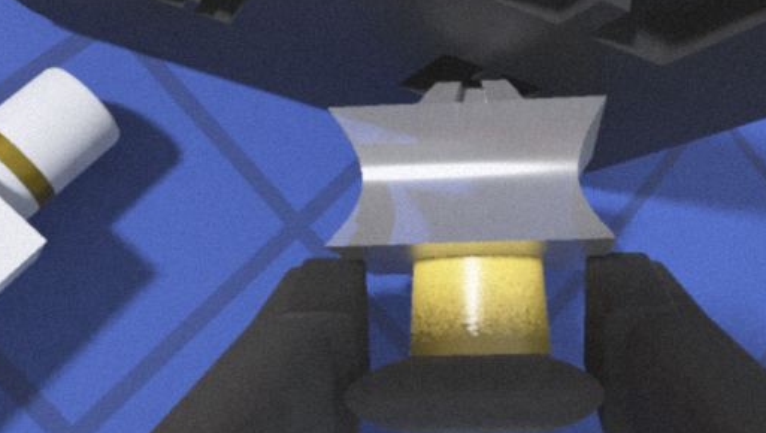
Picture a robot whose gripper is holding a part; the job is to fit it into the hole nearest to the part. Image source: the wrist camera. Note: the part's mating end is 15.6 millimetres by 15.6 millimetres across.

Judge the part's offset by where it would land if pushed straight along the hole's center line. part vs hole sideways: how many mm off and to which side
0.8 mm, right
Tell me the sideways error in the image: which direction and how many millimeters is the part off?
Right, 0.8 mm
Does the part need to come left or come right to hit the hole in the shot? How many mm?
Left, 0.8 mm
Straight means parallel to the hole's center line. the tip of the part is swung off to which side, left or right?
left
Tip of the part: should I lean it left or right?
Right.
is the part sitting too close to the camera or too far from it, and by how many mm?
too close to the camera, 5.5 mm
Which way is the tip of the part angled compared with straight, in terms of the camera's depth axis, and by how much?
Toward the camera, 3°
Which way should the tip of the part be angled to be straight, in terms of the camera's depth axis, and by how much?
Away from the camera, 3°
